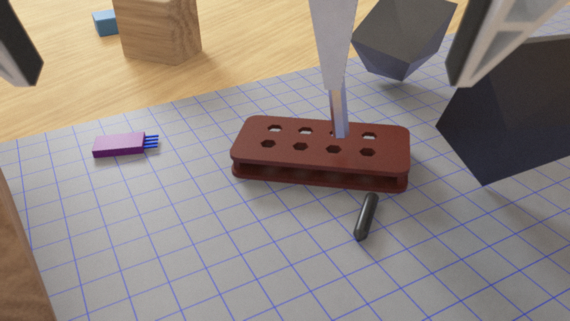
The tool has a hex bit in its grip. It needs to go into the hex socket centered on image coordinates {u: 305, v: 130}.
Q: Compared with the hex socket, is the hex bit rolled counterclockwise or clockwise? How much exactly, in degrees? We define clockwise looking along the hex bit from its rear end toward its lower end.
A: Can't tell exactly from this view: somewhere between 6° clockwise and 22° counterclockwise. I'd look again from closer, or from another side.

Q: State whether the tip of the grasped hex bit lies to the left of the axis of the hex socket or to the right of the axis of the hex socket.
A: Right

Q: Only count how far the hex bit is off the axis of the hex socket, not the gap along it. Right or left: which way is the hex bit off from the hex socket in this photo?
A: It's off to the right.

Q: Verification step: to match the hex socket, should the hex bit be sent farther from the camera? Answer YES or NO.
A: YES

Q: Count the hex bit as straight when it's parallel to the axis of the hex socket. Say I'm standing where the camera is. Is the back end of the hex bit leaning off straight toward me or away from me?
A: Away

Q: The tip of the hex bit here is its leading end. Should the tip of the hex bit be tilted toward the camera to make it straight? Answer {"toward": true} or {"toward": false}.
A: {"toward": false}

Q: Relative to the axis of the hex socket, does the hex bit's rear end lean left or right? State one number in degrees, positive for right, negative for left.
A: -7

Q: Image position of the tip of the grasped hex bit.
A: (341, 136)

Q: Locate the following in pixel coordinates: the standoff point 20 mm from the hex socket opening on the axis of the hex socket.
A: (305, 94)

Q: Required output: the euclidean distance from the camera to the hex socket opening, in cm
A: 24.7 cm

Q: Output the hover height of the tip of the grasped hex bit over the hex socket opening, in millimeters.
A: 7 mm

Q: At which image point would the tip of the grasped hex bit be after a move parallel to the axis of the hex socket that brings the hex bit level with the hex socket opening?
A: (340, 149)
